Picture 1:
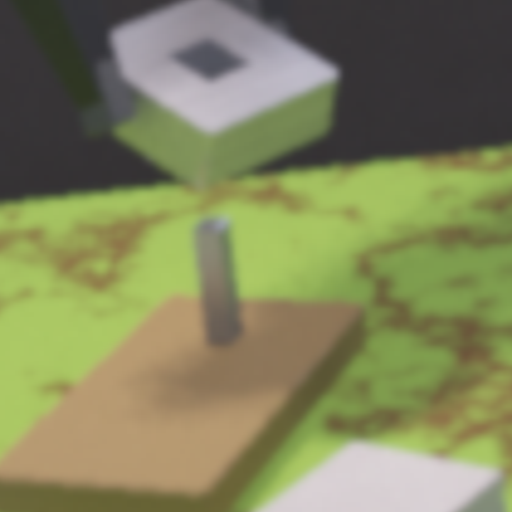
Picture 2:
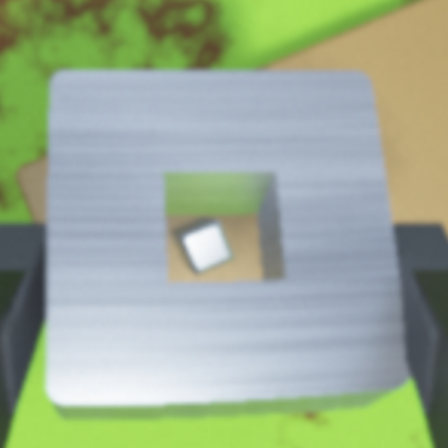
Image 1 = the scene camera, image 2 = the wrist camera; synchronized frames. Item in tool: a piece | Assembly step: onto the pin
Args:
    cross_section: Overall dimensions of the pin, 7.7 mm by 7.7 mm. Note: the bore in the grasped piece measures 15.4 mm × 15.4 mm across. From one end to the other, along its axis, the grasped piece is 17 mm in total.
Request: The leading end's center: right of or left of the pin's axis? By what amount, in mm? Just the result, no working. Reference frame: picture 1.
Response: 1 mm right

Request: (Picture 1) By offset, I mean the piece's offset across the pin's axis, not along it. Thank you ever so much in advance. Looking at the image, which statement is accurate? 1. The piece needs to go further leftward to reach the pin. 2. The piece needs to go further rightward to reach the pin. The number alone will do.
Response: 1

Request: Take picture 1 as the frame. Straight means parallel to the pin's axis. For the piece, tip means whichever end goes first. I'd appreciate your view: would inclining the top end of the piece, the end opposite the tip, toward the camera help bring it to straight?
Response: No

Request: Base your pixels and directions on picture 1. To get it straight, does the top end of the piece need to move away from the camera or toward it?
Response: Away

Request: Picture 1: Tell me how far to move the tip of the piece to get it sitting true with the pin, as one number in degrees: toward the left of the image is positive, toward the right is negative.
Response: -13°

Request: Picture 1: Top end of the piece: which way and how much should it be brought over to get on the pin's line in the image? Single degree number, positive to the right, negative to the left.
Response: -13°

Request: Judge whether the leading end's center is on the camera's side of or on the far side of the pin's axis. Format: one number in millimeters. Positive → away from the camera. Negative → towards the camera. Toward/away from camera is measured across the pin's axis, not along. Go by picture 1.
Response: 2

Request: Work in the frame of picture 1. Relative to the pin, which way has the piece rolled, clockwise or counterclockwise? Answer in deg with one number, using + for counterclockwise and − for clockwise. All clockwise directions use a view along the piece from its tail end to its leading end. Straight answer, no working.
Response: -22

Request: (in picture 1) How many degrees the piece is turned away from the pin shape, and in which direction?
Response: 22° clockwise
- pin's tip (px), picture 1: (210, 221)
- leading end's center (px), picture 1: (201, 117)
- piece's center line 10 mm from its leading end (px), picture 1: (205, 84)
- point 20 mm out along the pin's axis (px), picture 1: (201, 147)
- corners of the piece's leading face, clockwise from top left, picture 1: (70, 104), (200, 49), (330, 130), (201, 192)
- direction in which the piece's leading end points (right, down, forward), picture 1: [-0.14, 0.82, 0.56]
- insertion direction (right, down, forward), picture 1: [0.10, 0.94, 0.33]
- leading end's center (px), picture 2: (210, 263)
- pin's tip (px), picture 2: (207, 248)
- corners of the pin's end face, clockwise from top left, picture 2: (185, 239), (216, 226), (229, 256), (198, 270)
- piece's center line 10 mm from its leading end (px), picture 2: (217, 242)
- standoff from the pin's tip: 27 mm
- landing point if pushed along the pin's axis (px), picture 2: (196, 253)
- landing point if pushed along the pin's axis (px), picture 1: (213, 218)
